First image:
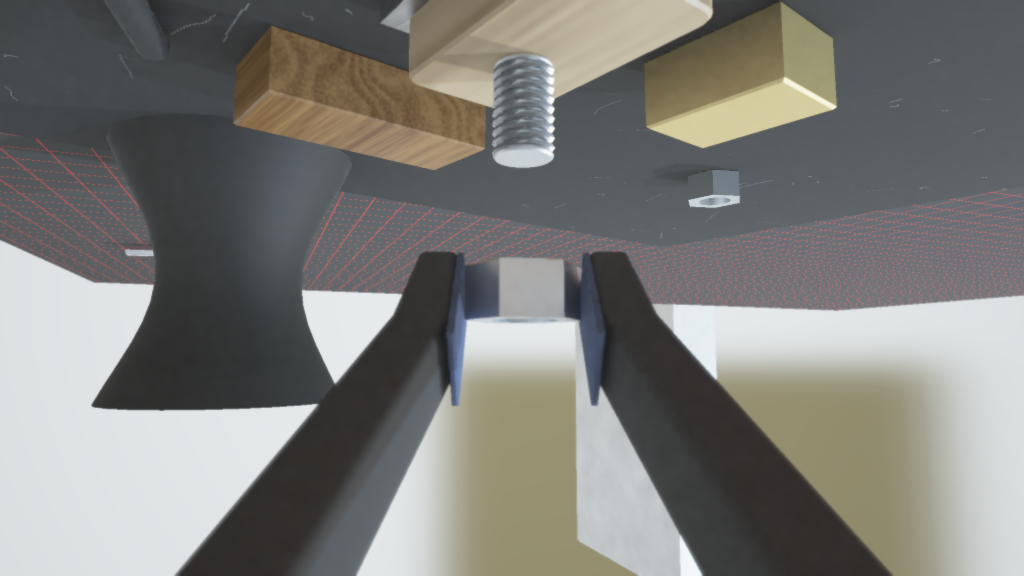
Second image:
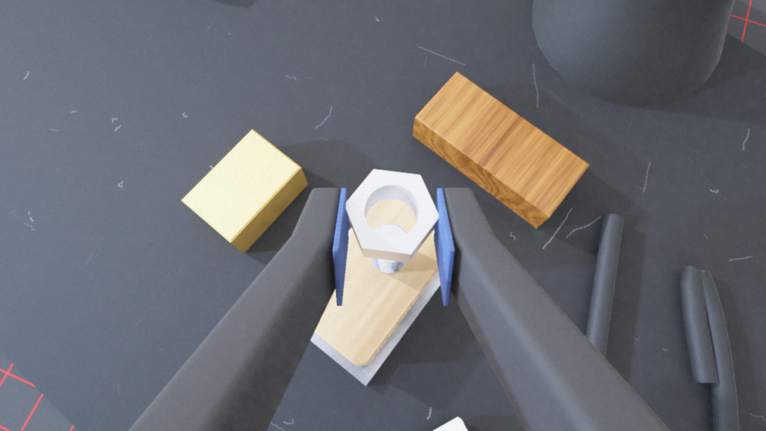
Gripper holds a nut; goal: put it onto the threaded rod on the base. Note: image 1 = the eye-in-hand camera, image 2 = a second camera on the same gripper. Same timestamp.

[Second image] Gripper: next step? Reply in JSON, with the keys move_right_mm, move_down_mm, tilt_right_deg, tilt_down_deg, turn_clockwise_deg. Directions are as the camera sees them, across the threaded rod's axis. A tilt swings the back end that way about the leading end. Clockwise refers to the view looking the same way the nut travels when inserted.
{"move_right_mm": 0.0, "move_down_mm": 0.0, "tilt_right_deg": 0, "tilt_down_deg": 0, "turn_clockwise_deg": 0}
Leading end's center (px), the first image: (523, 266)
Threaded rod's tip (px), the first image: (523, 158)
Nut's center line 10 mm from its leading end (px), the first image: (523, 319)
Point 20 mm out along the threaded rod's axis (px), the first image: (523, 262)
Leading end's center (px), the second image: (391, 222)
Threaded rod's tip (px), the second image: (389, 242)
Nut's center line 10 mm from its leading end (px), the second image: (391, 210)
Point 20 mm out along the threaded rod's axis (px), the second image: (391, 223)
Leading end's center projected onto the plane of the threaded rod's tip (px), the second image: (389, 242)
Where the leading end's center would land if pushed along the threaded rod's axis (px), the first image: (523, 158)
